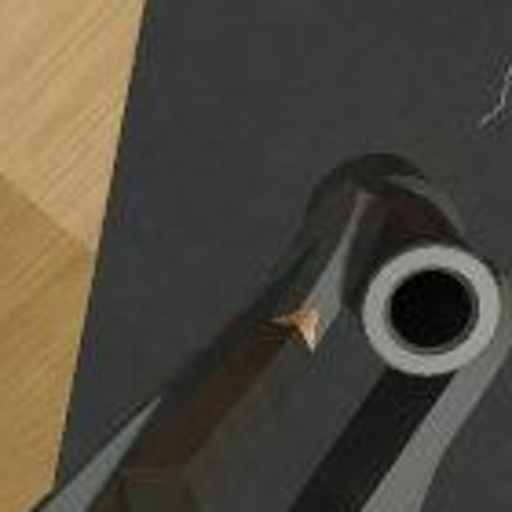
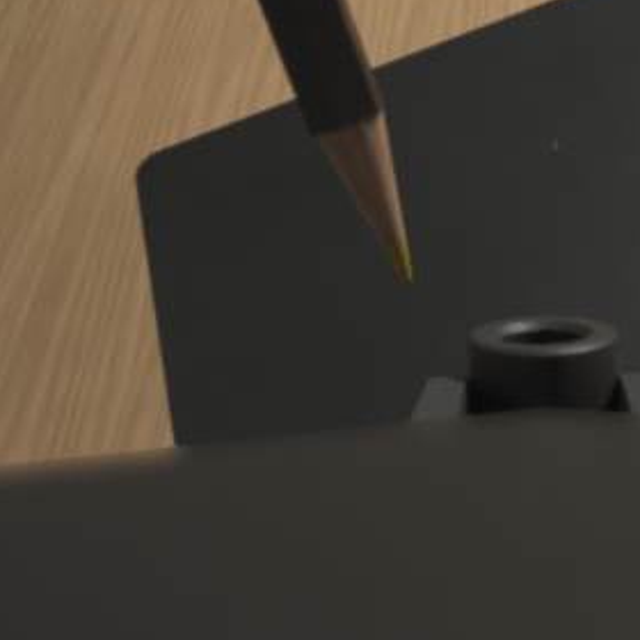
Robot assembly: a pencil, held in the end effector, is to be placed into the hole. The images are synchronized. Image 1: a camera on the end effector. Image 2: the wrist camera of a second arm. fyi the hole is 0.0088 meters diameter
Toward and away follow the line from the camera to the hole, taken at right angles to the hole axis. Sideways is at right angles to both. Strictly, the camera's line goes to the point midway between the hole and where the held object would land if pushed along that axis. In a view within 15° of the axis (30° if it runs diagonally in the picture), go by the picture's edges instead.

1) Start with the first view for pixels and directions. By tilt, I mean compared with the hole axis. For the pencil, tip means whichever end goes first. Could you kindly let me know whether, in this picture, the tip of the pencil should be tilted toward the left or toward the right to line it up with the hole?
The tip should be tilted toward the left.
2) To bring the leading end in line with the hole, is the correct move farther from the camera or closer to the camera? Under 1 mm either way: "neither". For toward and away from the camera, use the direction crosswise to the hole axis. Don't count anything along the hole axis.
Farther
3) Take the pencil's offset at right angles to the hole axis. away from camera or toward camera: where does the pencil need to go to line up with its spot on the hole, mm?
away from camera, 8.3 mm
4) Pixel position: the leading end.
(313, 310)
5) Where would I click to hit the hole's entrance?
(431, 311)
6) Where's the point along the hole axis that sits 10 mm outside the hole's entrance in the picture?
(448, 338)
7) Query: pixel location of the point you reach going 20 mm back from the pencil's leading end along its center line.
(268, 366)
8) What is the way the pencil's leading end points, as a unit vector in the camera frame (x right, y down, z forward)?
[0.40, -0.30, 0.87]
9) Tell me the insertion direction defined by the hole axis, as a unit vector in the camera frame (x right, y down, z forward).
[0.09, -0.31, 0.95]
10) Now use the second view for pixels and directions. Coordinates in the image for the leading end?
(408, 280)
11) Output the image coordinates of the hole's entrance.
(542, 332)
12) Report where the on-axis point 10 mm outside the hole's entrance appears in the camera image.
(539, 234)
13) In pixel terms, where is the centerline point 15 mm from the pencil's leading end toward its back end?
(352, 132)
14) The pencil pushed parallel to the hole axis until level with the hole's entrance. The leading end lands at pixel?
(411, 347)
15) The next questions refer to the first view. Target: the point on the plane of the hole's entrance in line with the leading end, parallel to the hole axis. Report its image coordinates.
(306, 293)
